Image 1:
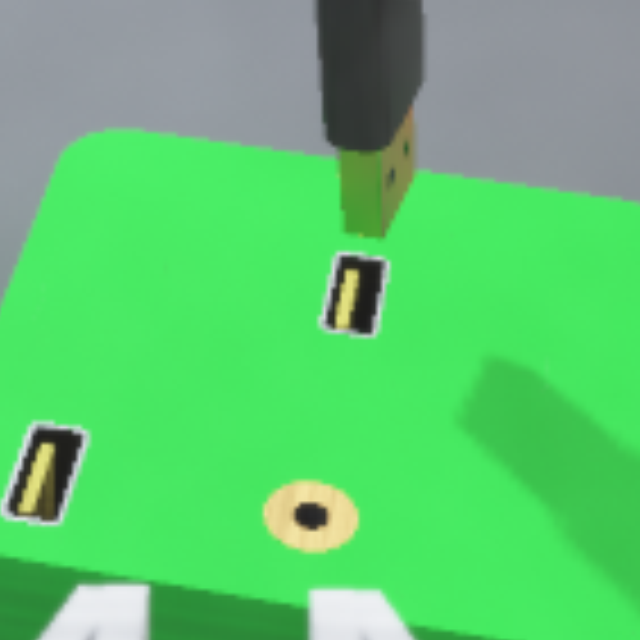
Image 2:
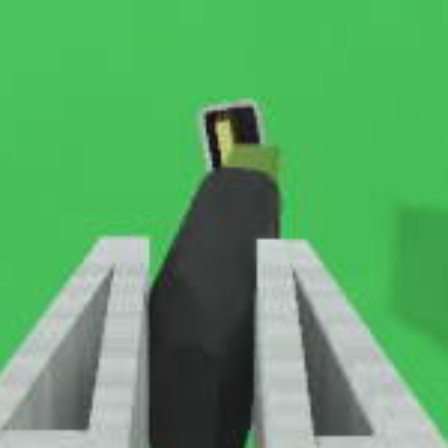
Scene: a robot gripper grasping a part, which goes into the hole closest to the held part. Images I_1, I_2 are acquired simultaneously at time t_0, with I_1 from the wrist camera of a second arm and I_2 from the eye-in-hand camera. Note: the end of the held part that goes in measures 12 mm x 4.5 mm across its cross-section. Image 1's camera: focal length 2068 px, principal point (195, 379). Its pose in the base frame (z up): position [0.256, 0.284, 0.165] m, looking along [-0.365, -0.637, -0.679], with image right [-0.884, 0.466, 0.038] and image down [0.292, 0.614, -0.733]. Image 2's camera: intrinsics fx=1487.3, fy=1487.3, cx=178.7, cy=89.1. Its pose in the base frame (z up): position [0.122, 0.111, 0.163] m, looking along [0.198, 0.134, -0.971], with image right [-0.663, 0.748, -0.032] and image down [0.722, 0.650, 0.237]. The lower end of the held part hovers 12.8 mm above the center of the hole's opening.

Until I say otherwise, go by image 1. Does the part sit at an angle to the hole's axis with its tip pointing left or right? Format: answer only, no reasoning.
right
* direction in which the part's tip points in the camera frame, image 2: [0.17, -0.26, 0.95]

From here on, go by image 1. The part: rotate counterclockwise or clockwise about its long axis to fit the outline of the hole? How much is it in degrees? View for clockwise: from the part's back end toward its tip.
counterclockwise, 11 degrees

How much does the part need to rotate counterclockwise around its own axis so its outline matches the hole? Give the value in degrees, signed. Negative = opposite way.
11
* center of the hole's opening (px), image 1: (355, 293)

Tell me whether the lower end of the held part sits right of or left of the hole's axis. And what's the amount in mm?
right, 1.5 mm

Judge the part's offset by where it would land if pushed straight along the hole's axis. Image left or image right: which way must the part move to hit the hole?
Image left
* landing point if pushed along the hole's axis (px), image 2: (253, 166)
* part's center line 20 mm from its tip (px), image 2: (226, 288)
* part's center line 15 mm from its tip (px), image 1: (374, 85)
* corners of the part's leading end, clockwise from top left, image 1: (376, 168), (416, 174), (383, 241), (342, 235)
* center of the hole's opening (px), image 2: (238, 167)
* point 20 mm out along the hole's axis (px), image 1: (372, 146)
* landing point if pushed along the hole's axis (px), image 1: (368, 296)
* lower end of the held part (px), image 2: (255, 205)

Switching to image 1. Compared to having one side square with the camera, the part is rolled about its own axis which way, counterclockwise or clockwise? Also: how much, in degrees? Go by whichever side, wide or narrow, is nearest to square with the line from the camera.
clockwise, 19 degrees
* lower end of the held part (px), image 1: (380, 204)
